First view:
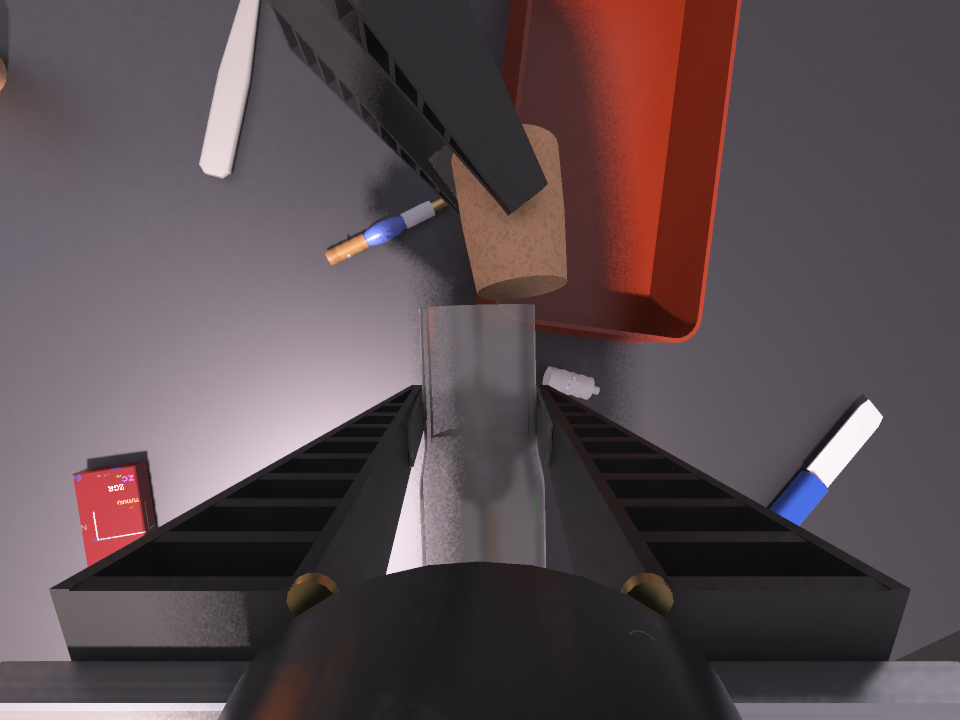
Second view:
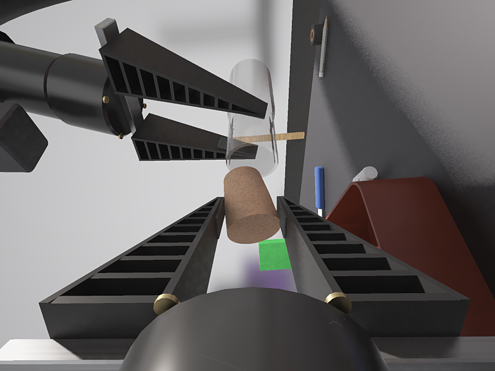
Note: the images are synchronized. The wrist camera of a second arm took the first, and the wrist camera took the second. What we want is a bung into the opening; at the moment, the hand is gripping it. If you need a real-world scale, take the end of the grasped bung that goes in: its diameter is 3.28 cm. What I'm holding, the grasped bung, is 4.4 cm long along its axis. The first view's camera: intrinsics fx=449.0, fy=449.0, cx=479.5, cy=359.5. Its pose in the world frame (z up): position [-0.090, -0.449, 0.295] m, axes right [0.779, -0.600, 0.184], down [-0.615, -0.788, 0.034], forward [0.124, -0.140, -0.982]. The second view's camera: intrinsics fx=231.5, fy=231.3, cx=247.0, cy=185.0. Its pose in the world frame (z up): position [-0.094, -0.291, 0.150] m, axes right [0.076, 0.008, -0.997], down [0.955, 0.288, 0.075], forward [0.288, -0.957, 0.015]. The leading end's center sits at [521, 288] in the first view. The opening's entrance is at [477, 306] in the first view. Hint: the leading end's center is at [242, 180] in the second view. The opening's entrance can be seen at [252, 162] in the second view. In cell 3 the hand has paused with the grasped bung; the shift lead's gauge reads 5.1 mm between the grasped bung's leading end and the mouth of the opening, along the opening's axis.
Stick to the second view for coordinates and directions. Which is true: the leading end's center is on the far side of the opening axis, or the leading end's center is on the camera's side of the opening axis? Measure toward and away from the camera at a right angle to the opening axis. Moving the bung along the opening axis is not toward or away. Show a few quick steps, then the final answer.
The second view: leading end at [242, 180], opening at [252, 162]
The first view: leading end at [521, 288], opening at [477, 306]
Let g be the gap along the axis, d the offset away from the second view's camera, and s the offset to the right in the second view
s ≈ -7.3 mm
In the second view it looks 12.9 mm out along the axis: 0.73 g + 0.69 d + 0.02 s = 12.9
In the first view it looks 14.4 mm across the axis (right is positive): 0.99 d - 0.13 s = 14.4
Solving: g = 5.0 mm, d = 13.6 mm
Answer: far side
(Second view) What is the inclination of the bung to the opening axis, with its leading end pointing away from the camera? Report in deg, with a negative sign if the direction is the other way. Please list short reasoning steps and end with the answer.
If it were straight, the bung would be seen about 51° from end-on
It's seen about 48° from end-on
Its tail end leans 51 - 48 = 3° towards the camera, so its leading end points away from the camera
Answer: 3
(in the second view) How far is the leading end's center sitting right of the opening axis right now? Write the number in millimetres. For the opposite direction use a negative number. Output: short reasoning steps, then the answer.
Leading end at [242, 180], opening at [252, 162]
Gap along the axis ≈ 5.1 mm
Pushed straight in, it lands at [242, 174]
Its miss has a component of 9.8 px left
Scale that way ≈ 1.34 px/mm
Offset = 9.8 / 1.34 = 7.3 mm
Answer: -7.3
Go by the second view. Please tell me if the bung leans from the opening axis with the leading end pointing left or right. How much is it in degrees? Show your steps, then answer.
Leading end at [242, 180]
30 mm back along its center line: [250, 212]
If it were straight, that would be at [242, 214]
The difference has a component of 8.1 px right
At about 1.49 px/mm, that's 8.1 / 1.49 = 5.4 mm
Its tail end leans asin(5.4 / 30) = 10° that way, so its leading end points left
Answer: left, 10°
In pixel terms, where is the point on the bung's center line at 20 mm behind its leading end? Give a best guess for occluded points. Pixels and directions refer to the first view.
[513, 227]
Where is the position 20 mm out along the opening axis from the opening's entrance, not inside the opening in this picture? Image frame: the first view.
[475, 245]
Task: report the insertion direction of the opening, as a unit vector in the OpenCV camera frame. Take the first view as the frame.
[0.03, 1.00, 0.09]
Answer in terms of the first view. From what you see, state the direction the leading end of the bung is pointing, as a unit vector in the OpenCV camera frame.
[0.12, 0.99, -0.09]
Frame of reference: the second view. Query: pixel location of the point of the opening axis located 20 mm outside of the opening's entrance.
[252, 184]
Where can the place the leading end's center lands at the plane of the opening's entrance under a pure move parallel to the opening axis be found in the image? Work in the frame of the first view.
[522, 304]
